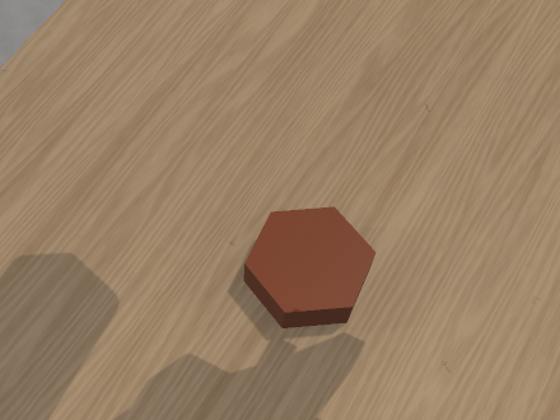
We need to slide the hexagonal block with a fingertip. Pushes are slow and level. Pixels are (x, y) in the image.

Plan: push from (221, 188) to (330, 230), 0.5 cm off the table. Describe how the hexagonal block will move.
It slides, and turns clockwise by about 20° (seen from above).
